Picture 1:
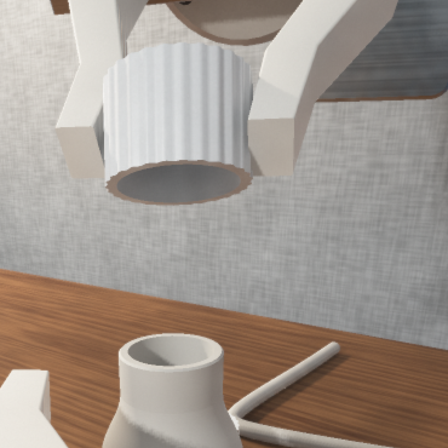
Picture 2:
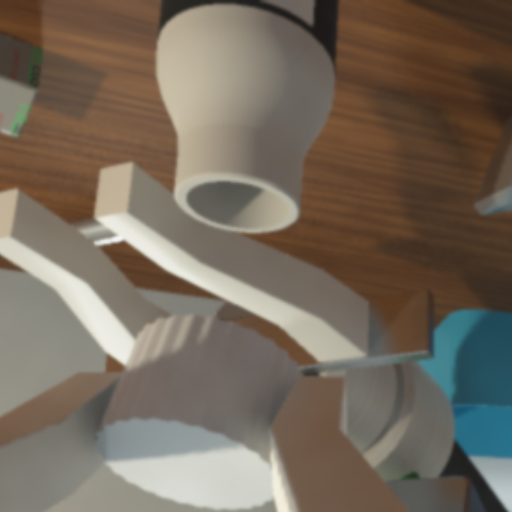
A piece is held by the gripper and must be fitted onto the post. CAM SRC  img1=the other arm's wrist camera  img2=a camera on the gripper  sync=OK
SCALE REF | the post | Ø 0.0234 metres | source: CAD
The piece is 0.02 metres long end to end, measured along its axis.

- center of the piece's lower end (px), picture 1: (178, 185)
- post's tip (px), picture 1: (170, 349)
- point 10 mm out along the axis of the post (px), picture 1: (170, 305)
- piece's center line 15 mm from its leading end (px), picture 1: (177, 108)
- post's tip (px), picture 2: (238, 206)
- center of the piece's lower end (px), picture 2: (221, 370)
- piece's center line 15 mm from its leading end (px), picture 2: (197, 442)
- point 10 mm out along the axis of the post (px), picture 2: (234, 255)
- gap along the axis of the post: 33.6 mm
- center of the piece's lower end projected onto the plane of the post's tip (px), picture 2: (234, 193)
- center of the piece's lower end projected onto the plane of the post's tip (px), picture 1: (178, 342)
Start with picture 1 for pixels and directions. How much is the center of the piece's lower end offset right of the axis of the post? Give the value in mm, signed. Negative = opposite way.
1.8
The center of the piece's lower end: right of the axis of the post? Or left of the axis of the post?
right
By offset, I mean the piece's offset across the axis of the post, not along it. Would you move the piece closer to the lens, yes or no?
Yes
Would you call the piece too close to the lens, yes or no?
No
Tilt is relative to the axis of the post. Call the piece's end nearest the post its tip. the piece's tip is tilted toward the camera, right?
yes
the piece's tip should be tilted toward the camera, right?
no
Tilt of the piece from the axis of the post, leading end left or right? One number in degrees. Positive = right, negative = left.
0
